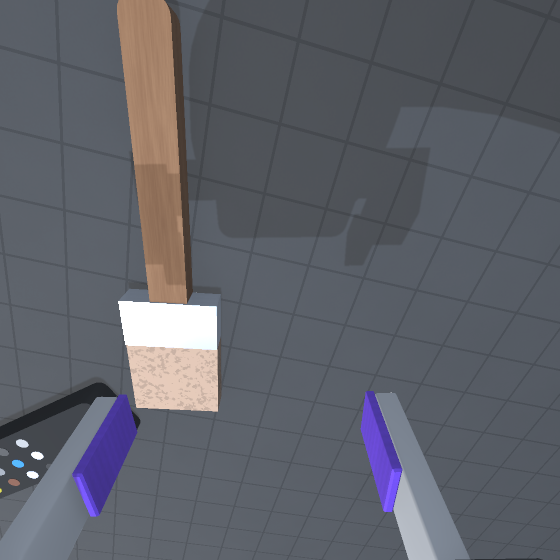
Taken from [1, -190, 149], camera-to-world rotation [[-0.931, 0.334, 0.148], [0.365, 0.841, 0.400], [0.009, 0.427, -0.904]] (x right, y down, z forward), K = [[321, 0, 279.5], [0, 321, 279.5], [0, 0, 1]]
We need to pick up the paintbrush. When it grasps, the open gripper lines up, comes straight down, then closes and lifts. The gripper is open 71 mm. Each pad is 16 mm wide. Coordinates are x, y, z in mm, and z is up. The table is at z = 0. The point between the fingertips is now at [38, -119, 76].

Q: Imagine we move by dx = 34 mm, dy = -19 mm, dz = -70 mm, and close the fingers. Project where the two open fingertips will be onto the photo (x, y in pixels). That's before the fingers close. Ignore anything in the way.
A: [110, 293] and [252, 292]

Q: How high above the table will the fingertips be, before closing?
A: 7 mm

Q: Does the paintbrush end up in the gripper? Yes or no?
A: Yes

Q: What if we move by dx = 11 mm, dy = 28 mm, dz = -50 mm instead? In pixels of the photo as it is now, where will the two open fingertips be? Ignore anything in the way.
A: [185, 376] and [330, 374]
